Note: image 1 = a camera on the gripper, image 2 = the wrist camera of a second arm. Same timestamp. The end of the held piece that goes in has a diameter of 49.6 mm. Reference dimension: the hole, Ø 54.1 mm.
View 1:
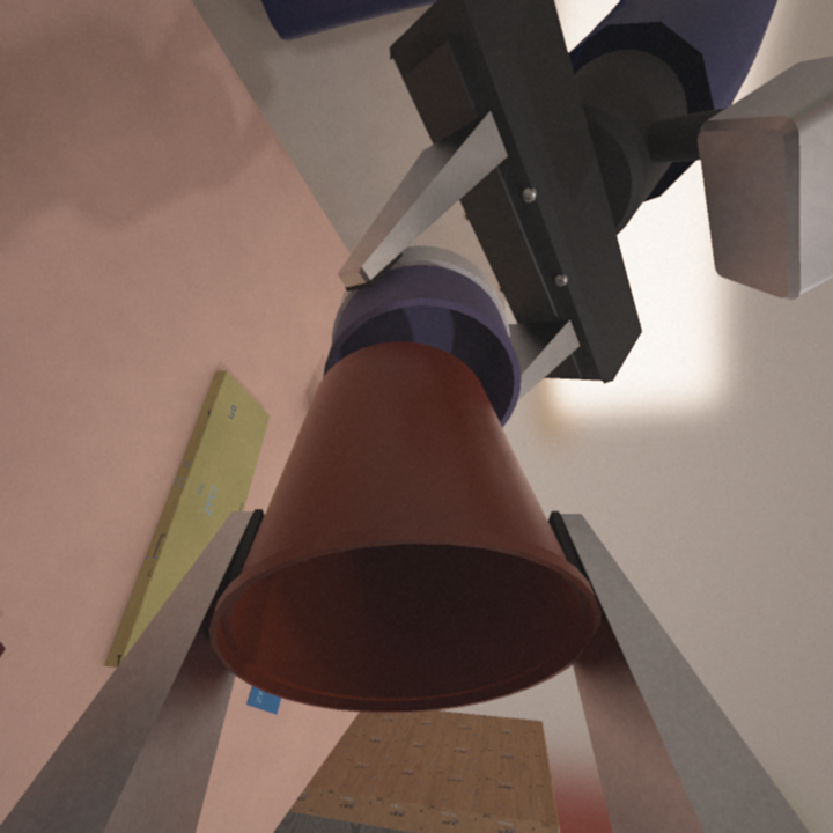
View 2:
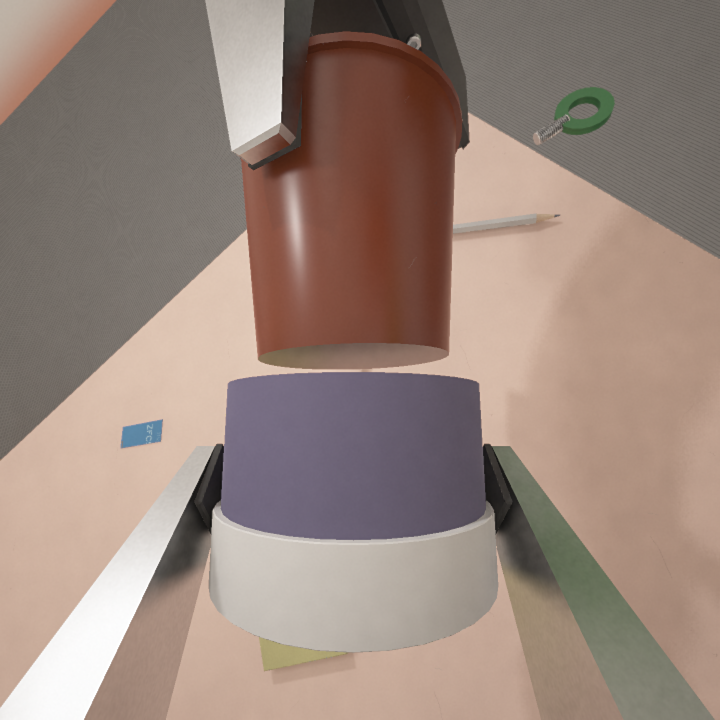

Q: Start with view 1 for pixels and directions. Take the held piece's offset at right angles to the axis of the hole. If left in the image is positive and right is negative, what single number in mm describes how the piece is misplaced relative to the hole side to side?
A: +6.1 mm

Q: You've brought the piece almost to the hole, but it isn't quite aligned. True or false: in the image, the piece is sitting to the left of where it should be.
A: True

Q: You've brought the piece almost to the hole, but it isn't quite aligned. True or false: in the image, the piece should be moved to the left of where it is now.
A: False

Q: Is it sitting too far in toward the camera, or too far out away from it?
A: Too far out away from it

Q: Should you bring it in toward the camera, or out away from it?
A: In toward the camera

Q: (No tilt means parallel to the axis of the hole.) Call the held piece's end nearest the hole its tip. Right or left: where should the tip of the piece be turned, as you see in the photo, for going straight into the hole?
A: right

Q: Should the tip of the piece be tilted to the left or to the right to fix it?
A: The tip should be tilted to the right.

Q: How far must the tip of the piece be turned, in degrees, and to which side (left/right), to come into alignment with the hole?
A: 3 degrees, right
